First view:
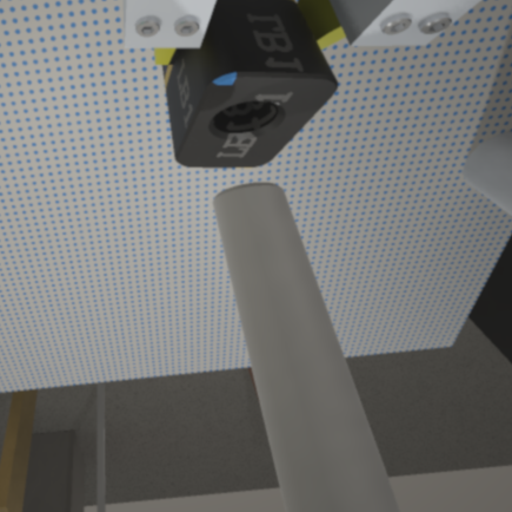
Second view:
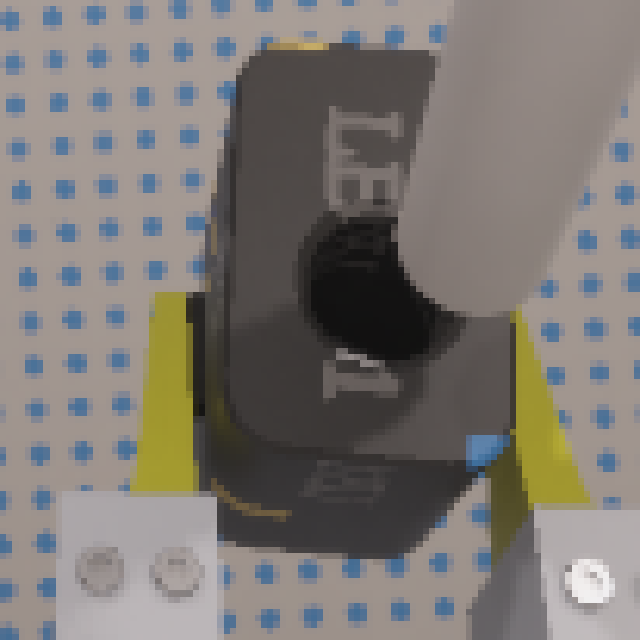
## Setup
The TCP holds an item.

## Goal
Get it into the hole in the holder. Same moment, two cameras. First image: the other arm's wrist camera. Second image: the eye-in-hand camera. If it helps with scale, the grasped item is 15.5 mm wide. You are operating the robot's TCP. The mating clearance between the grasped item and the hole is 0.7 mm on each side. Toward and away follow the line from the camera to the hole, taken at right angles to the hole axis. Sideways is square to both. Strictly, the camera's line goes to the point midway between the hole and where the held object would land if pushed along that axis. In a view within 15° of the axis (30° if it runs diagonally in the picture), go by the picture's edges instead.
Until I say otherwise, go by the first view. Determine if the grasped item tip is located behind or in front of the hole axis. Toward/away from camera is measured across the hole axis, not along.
in front
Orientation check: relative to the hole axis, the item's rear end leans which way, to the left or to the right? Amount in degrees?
2° right
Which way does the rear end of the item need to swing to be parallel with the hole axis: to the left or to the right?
left
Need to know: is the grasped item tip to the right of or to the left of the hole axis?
left
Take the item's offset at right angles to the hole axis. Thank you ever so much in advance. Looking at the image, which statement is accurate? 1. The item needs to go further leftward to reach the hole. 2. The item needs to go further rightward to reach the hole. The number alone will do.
2
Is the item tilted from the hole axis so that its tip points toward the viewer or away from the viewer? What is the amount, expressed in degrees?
3° toward
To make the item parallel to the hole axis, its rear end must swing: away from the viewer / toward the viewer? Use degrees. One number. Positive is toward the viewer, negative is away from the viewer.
3
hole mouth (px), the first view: [246, 122]
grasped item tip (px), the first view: [246, 193]
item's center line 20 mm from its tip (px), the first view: [276, 296]
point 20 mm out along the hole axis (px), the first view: [267, 196]
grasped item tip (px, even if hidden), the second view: [471, 244]
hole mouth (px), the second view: [383, 282]
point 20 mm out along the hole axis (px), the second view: [413, 221]
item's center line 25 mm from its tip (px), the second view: [508, 142]
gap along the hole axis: 20.1 mm
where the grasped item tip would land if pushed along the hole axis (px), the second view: [436, 304]
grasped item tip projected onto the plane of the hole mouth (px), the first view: [226, 117]
